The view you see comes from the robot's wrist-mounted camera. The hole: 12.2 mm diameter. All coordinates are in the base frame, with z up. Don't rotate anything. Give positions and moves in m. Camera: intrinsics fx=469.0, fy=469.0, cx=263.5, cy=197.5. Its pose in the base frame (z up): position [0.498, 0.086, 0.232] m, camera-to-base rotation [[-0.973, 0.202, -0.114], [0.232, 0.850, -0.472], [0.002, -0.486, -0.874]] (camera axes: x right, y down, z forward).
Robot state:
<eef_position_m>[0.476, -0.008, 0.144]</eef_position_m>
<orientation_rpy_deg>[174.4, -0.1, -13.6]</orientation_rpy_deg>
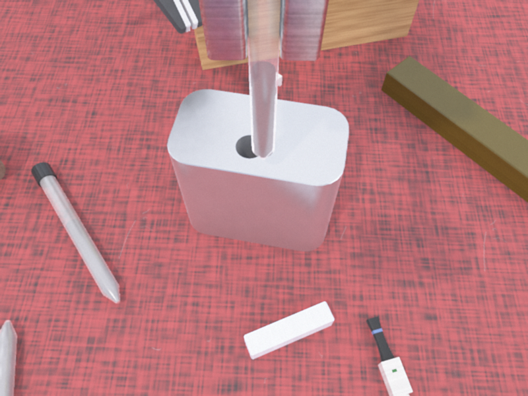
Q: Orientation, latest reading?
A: [174.4, -0.1, -13.6]
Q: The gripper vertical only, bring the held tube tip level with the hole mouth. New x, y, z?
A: [0.476, -0.008, 0.136]
